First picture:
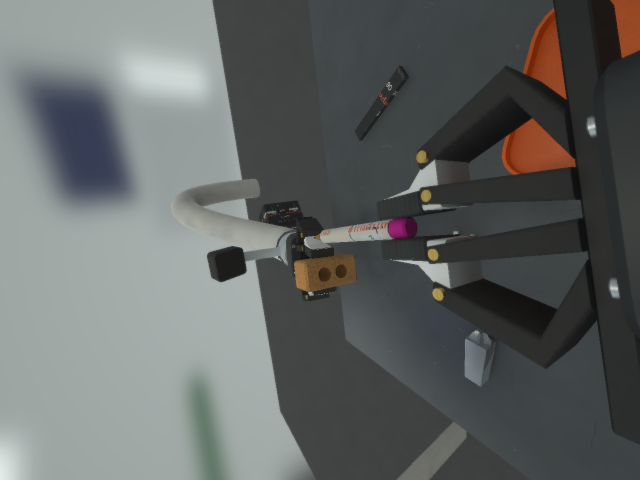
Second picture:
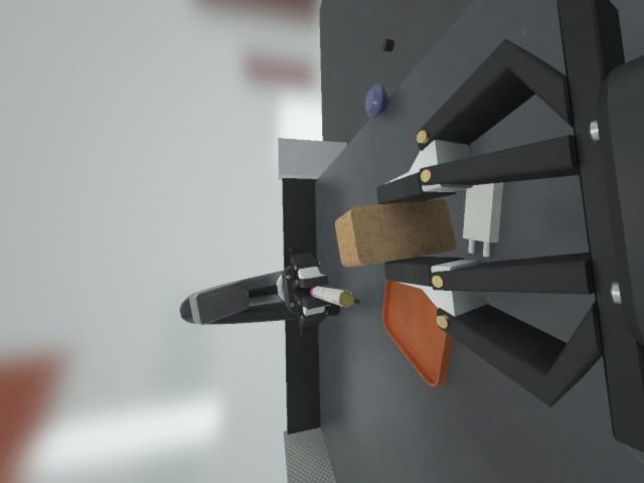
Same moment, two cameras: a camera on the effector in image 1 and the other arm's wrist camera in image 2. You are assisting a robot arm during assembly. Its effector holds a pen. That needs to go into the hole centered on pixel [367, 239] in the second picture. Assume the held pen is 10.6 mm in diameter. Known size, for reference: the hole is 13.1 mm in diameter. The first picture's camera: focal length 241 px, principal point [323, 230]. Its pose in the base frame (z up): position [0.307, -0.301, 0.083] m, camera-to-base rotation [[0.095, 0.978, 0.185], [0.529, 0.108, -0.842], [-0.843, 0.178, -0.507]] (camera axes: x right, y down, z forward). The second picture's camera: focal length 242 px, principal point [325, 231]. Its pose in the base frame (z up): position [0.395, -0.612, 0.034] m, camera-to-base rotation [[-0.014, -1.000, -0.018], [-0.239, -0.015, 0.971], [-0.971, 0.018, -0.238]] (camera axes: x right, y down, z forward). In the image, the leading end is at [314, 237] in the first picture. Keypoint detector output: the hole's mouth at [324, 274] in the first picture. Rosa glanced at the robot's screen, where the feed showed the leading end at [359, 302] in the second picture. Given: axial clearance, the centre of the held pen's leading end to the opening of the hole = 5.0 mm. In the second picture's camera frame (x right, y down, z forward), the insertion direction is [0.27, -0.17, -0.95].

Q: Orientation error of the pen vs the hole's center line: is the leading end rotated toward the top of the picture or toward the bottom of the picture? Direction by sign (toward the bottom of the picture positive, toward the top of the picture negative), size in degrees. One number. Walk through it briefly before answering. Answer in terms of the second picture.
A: Leading end at [359, 302]
50 mm back along its center line: [333, 295]
If it were straight, that would be at [333, 295]
The difference has a component of 0.2 px toward the bottom of the picture
At about 1.35 px/mm, that's 0.2 / 1.35 = 0.1 mm
Its rear end leans asin(0.1 / 50) = 0° that way
=> 0

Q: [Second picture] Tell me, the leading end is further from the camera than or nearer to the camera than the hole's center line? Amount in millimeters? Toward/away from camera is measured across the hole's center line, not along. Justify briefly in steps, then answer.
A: The second picture: leading end at [359, 302], hole at [367, 239]
The first picture: leading end at [314, 237], hole at [324, 274]
Let g be the gap along the axis, d the offset away from the second picture's camera, and s the offset downward in the second picture
s ≈ 35.3 mm
In the second picture it looks 15.7 mm out along the axis: 0.45 g - 0.86 d + 0.25 s = 15.7
In the first picture it looks -15.1 mm out along the axis: 0.48 g + 0.8 d - 0.37 s = -15.1
Solving: g = 4.8 mm, d = -5.5 mm
=> 5.5 mm nearer

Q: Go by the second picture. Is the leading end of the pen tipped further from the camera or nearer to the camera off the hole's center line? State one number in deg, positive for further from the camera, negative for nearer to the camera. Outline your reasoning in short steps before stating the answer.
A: Leading end at [359, 302]
50 mm back along its center line: [333, 295]
If it were straight, that would be at [333, 295]
The difference has a component of 0.0 px further from the camera
At about 1.26 px/mm, that's 0.0 / 1.26 = 0.0 mm
Its rear end leans asin(0.0 / 50) = 0° that way
=> 0
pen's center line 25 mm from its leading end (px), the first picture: [327, 236]
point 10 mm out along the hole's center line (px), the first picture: [330, 275]
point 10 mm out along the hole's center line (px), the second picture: [360, 241]
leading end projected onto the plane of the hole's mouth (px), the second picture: [363, 303]
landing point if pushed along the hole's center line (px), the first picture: [311, 237]
